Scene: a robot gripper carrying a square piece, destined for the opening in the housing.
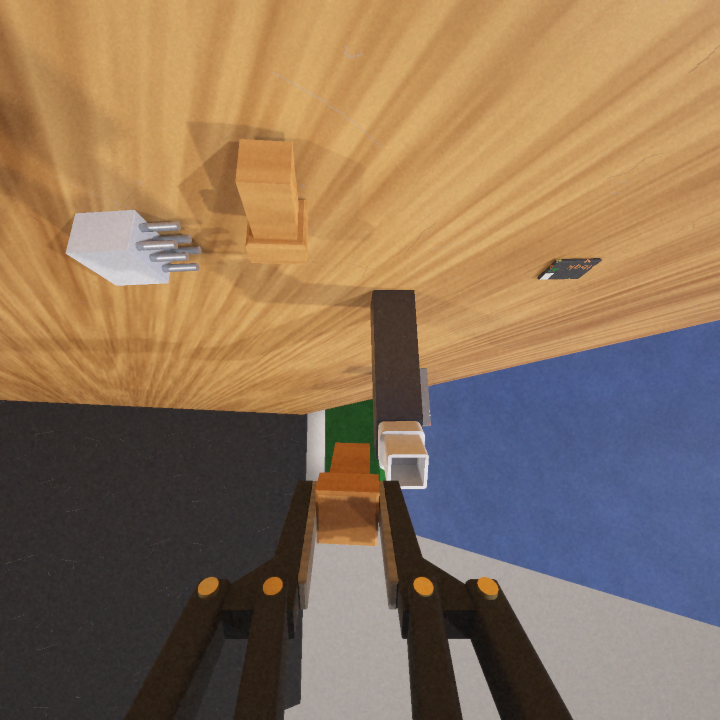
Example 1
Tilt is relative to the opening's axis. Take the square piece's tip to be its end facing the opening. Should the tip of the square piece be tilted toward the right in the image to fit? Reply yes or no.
no
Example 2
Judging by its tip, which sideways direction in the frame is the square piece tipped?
Right
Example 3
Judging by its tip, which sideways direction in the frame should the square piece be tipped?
Left
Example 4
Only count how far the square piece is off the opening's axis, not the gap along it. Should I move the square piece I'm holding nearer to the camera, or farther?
I should move it farther.
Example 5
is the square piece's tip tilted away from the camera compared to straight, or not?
yes
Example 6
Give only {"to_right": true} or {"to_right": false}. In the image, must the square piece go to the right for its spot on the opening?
{"to_right": true}
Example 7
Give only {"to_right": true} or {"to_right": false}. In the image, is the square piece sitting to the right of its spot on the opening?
{"to_right": false}
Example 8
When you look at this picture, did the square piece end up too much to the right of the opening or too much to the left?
left
